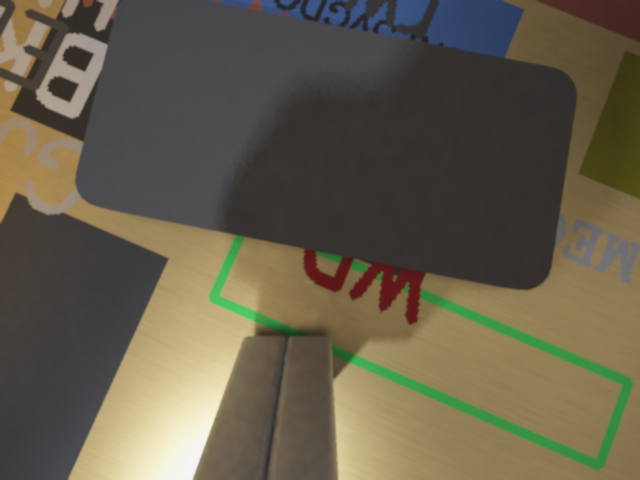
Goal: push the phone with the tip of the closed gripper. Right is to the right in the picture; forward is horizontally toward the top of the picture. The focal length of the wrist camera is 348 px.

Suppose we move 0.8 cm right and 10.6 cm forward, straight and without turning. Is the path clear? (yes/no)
no

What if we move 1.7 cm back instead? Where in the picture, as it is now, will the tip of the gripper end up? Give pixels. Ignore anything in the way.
[287, 418]

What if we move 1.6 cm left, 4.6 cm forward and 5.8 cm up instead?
[163, 184]
